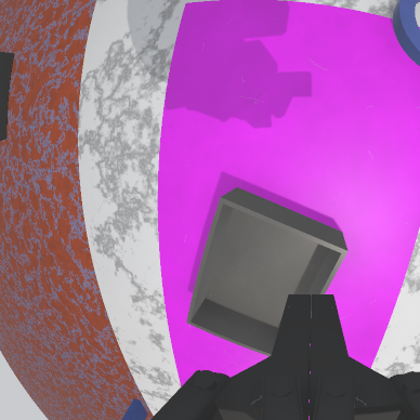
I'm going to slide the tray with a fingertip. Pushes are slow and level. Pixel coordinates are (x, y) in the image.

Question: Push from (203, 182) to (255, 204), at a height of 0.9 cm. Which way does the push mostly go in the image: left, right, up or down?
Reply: right

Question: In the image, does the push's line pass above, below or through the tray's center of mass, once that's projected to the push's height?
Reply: Above it

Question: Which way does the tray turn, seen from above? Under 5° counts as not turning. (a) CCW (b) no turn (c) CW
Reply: c
